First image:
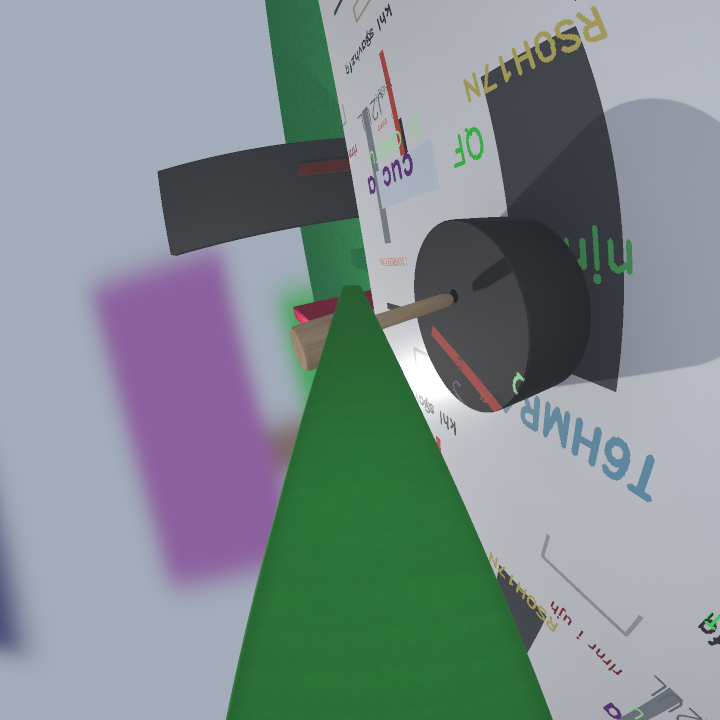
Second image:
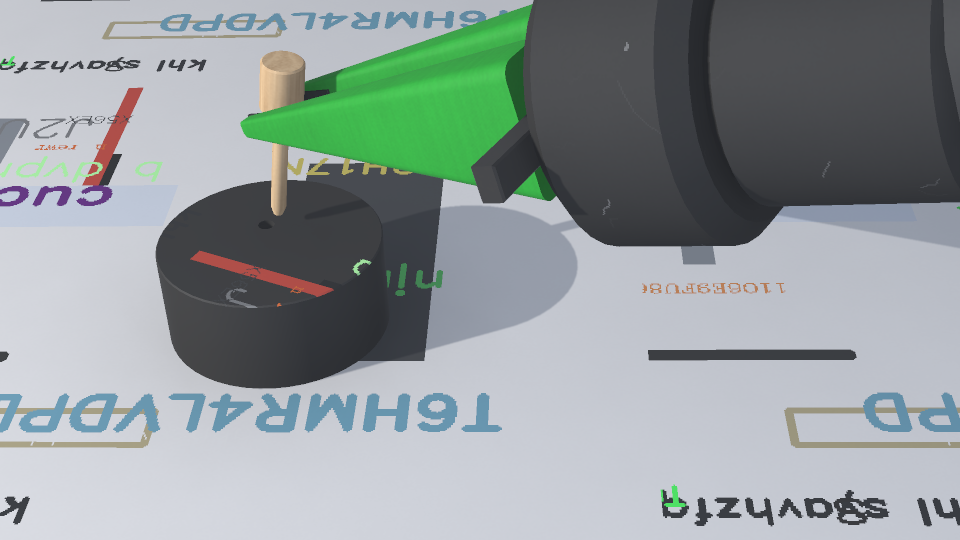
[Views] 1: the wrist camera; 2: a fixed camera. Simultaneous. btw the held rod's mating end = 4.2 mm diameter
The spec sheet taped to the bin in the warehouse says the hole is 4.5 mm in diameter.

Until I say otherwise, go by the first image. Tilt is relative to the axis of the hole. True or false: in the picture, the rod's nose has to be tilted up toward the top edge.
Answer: False
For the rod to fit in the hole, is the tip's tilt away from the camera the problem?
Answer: Yes
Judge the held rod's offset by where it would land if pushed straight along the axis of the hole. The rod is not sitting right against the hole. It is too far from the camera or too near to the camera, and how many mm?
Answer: Too near to the camera, by 4 mm.
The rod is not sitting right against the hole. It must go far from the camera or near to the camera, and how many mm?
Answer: Far from the camera, by 4 mm.
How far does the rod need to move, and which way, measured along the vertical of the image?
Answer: 1 mm toward the top
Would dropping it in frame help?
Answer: No
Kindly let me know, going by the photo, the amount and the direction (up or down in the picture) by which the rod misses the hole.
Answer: Down, 1 mm
